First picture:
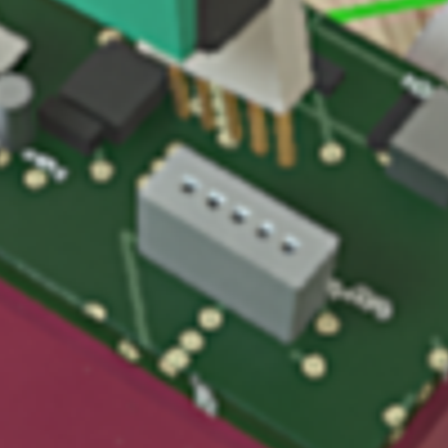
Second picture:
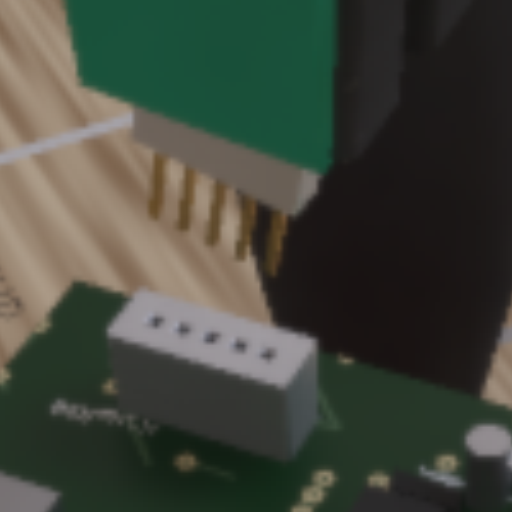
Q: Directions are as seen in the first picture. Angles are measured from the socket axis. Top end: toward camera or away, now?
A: away
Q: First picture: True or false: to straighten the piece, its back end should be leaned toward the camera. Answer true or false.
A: true
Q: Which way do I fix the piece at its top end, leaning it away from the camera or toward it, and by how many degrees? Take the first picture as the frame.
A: Toward the camera, 5°
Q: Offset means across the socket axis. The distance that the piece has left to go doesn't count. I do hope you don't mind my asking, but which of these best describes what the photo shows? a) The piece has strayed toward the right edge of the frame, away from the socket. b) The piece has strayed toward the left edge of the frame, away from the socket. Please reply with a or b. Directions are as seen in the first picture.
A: b
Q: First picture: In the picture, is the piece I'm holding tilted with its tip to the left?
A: No
